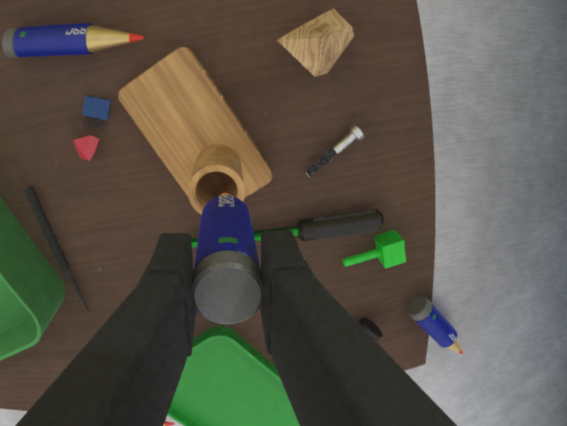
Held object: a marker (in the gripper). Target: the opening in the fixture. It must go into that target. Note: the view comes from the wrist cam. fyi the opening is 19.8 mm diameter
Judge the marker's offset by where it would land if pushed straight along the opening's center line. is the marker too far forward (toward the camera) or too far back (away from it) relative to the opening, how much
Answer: too far forward, 1.1 mm
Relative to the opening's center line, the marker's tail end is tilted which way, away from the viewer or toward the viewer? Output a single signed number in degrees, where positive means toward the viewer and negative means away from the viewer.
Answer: 2
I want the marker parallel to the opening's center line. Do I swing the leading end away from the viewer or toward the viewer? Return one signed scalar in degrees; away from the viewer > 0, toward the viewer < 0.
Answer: -2
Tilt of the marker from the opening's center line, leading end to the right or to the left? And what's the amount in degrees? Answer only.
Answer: 0 deg
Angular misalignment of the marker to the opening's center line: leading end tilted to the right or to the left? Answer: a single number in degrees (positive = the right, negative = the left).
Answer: 0
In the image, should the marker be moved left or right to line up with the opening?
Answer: Left
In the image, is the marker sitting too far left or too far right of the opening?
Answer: Right
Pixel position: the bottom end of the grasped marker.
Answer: (225, 193)
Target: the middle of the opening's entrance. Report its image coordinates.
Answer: (216, 192)
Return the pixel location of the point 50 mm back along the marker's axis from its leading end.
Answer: (226, 237)
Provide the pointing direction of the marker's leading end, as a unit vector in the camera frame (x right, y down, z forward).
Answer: [0.00, -0.21, 0.98]
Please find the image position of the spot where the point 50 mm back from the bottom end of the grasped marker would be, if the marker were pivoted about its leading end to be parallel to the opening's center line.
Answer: (224, 243)
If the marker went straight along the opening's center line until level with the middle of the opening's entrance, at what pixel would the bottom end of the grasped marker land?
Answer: (225, 190)
